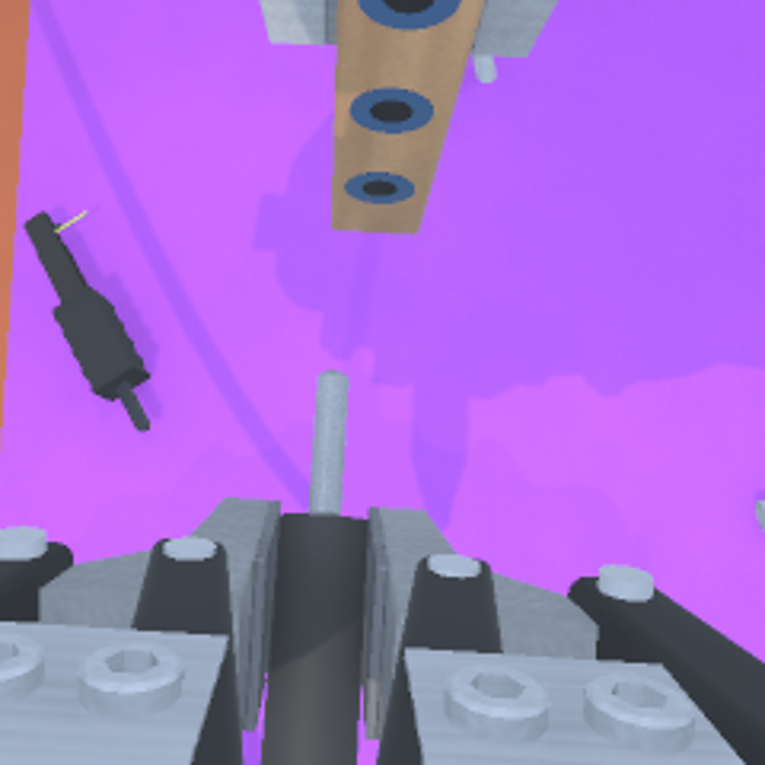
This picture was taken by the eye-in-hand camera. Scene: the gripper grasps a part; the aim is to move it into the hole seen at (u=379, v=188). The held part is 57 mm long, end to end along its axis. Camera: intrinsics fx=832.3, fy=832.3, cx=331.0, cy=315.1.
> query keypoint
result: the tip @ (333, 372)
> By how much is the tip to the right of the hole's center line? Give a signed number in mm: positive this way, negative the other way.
-4.5

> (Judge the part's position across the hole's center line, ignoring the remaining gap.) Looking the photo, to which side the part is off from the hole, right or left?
Left

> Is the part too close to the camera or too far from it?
Too far

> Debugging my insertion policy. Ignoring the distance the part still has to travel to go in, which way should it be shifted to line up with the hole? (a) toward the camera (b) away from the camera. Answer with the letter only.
a
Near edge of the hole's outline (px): (380, 180)
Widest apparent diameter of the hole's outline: 36 px
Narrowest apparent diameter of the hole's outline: 16 px
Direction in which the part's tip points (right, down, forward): [0.06, -0.95, 0.30]
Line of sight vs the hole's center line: 64°
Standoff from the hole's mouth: 22.2 mm
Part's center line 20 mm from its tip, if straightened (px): (323, 534)
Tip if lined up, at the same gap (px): (371, 359)
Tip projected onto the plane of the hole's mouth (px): (343, 213)
